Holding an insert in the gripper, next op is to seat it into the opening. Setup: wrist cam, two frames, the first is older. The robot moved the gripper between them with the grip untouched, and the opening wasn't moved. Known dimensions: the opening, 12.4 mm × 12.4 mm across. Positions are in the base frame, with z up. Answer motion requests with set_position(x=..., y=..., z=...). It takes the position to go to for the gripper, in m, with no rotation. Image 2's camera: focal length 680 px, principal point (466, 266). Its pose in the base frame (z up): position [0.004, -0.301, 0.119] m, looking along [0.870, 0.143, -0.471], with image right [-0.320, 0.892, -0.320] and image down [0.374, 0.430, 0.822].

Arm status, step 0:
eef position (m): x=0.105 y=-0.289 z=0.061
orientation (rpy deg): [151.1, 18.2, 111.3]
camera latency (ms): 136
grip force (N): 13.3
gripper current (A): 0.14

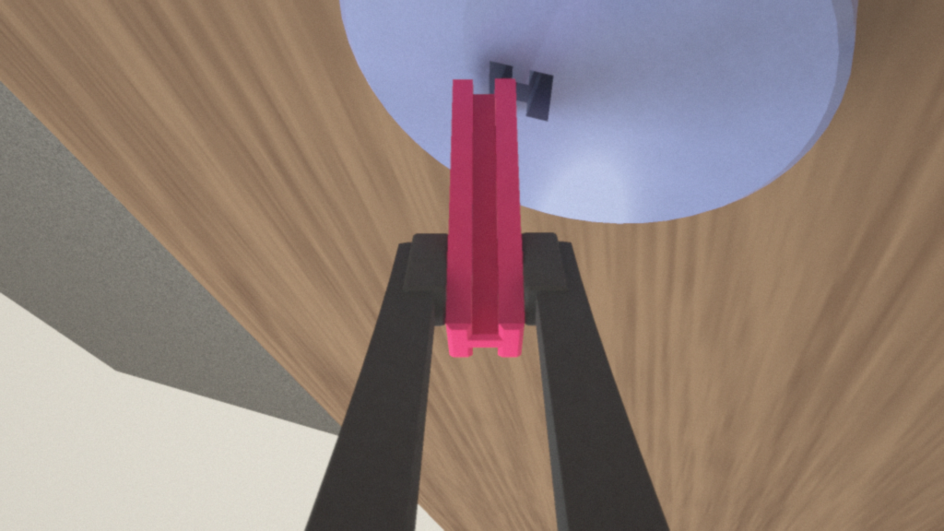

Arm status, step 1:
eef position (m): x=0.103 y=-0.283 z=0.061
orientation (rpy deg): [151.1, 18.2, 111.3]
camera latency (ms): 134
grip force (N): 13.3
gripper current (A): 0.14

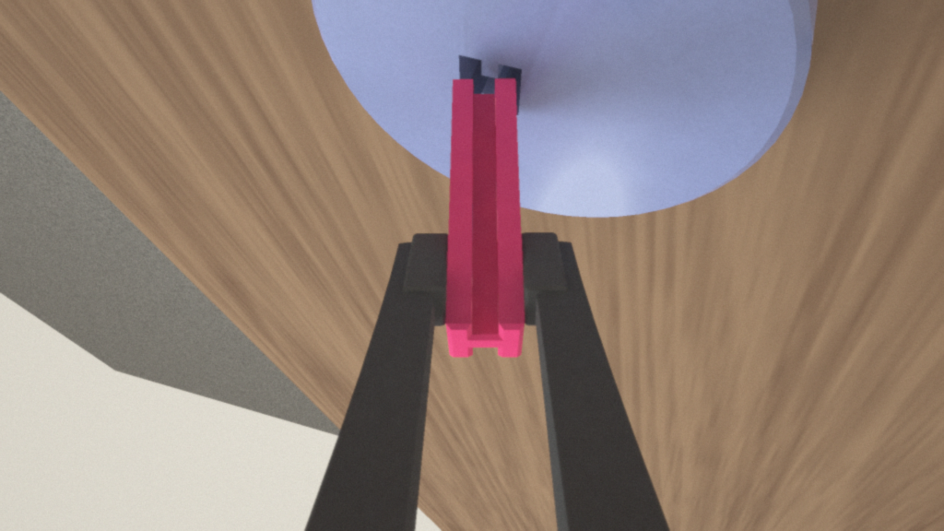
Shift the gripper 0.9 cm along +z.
set_position(x=0.103, y=-0.283, z=0.070)
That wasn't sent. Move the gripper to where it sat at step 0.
set_position(x=0.105, y=-0.289, z=0.061)
